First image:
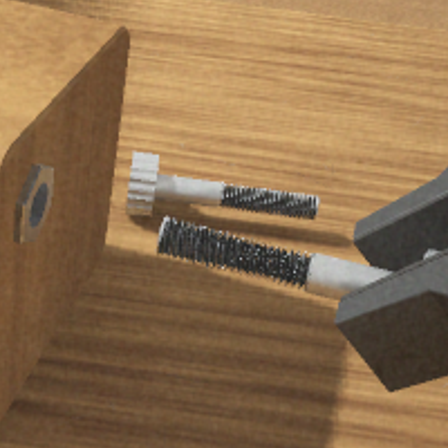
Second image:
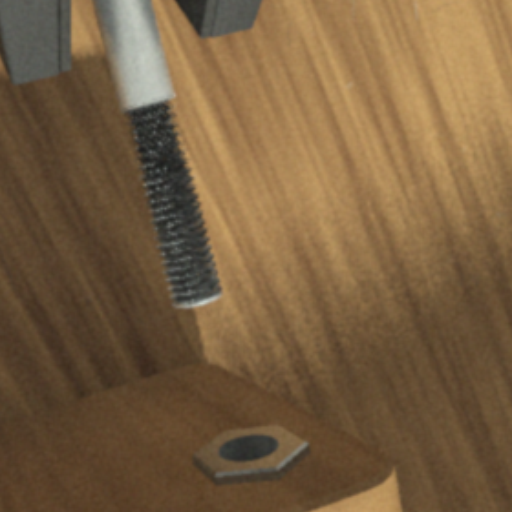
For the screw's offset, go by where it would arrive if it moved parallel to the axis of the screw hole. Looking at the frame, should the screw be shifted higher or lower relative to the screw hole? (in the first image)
Lower
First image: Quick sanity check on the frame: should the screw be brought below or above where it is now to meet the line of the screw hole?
Below
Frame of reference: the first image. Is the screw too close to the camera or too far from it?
Too far
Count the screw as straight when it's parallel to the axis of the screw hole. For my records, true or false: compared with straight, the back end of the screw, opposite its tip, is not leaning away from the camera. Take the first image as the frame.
False
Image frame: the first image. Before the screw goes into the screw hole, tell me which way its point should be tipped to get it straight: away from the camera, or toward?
Away
